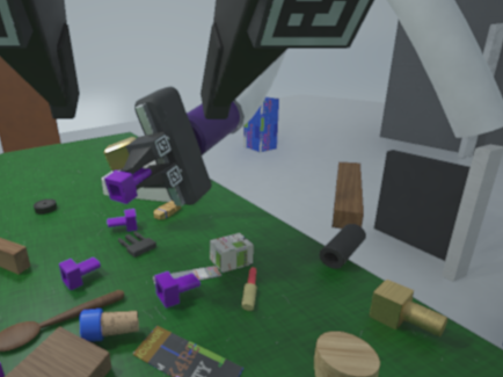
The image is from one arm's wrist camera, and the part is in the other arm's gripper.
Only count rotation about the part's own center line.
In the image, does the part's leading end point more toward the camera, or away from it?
Toward
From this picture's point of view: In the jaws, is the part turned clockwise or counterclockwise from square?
Clockwise
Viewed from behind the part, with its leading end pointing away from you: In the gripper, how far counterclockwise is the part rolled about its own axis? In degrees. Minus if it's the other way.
+12
